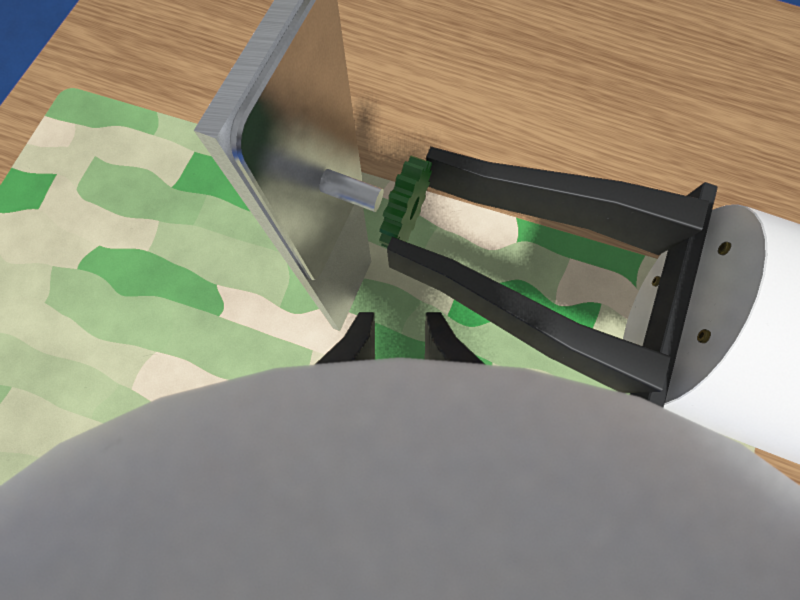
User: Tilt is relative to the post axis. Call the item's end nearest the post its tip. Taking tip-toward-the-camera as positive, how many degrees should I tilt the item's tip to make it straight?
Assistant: 1.8 degrees
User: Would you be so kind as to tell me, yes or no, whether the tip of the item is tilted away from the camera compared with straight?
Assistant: Yes
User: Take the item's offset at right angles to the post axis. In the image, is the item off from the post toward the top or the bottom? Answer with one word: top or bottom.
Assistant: top
